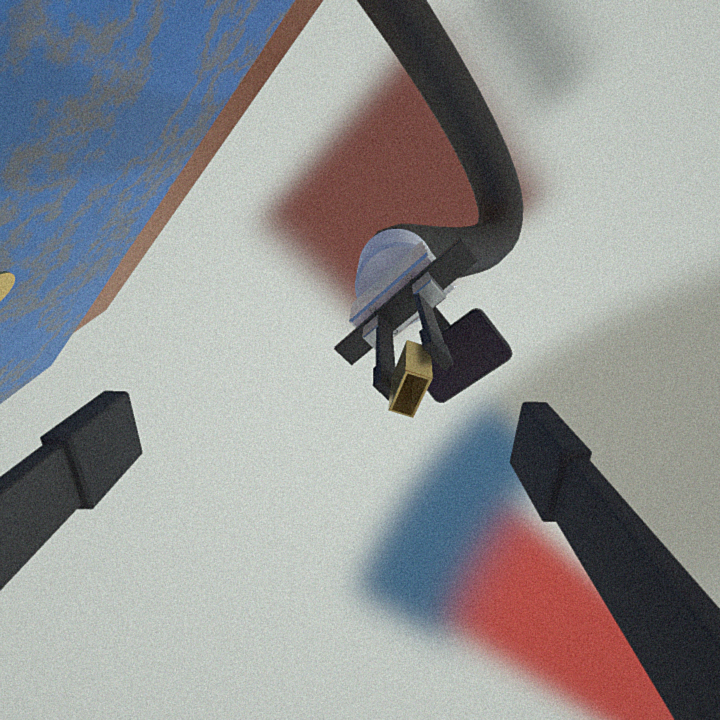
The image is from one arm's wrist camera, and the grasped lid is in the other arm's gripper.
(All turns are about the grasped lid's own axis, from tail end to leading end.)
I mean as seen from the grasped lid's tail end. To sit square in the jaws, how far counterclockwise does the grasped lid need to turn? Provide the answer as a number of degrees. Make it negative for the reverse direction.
30.2
